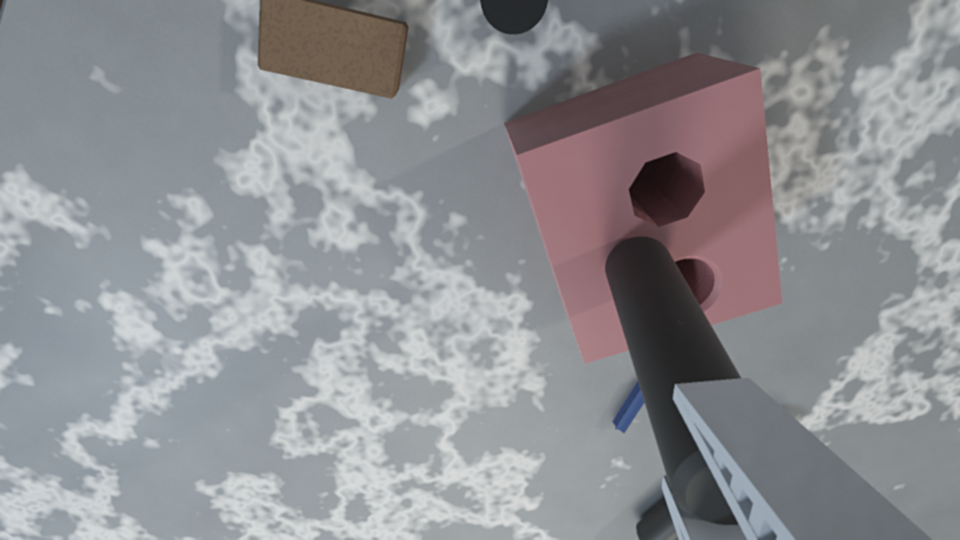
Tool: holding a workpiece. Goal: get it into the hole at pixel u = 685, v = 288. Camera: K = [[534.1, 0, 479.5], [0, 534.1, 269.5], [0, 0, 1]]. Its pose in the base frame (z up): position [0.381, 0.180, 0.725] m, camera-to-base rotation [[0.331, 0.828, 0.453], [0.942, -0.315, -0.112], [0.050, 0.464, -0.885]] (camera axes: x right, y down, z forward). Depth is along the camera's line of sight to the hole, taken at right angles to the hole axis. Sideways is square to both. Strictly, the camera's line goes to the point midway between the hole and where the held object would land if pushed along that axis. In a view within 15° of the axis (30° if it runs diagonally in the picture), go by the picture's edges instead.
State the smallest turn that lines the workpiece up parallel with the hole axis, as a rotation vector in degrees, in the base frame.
[-6, 3, 0]
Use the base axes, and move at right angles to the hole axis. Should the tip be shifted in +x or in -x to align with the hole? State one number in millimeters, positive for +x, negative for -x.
+17
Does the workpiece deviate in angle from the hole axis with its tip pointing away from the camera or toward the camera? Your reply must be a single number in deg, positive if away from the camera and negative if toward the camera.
+5
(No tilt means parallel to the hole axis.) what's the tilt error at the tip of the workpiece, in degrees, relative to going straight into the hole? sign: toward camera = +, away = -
-5°
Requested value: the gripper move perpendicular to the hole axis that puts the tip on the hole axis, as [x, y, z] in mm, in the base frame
[16.6, 14.4, 0.0]
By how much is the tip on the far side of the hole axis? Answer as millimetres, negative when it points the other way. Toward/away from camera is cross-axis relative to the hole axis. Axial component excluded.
-20
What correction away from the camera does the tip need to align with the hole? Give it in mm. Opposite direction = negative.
+20
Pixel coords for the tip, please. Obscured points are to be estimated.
(636, 263)
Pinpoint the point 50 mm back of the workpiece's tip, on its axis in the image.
(675, 353)
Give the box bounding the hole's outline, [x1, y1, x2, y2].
[654, 260, 717, 315]
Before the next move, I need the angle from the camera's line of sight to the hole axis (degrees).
38°
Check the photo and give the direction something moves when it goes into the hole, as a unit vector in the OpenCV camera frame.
[-0.05, -0.46, 0.88]
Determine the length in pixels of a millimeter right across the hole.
3.0
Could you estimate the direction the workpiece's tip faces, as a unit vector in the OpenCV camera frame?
[0.07, -0.46, 0.89]
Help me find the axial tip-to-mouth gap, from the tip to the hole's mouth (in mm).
1 mm
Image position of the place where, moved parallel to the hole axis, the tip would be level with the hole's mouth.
(635, 261)
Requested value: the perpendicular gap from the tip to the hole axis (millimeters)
22 mm
